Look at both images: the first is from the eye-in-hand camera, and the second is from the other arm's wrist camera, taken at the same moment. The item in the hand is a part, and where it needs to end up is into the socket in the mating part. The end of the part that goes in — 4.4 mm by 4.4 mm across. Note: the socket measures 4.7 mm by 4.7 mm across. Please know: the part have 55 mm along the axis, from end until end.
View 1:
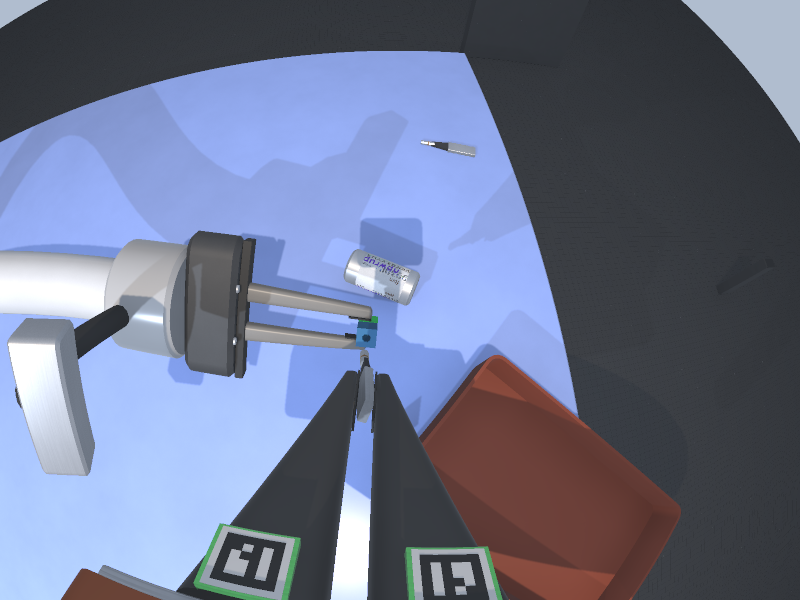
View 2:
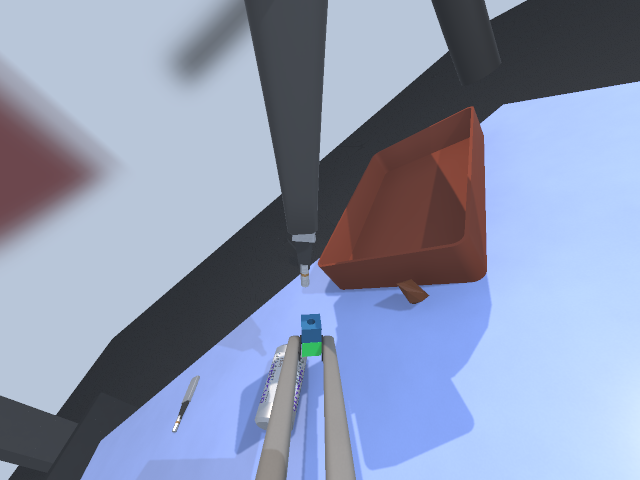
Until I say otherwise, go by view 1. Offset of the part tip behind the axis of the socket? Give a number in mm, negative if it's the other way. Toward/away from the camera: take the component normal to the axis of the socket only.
-3
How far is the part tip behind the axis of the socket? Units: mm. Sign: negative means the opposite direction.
-3
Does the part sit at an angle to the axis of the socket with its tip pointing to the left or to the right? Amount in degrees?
4° left
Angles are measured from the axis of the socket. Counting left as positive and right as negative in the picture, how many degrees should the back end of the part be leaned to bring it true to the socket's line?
4°
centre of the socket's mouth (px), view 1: (366, 338)
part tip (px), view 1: (364, 353)
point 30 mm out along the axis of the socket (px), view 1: (363, 360)
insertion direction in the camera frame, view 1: [-0.01, -0.30, 0.95]
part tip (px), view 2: (305, 285)
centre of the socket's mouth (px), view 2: (311, 321)
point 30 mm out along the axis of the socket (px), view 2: (310, 281)
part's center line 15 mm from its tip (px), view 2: (304, 261)
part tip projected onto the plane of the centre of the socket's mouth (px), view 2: (305, 321)
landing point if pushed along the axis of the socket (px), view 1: (366, 333)
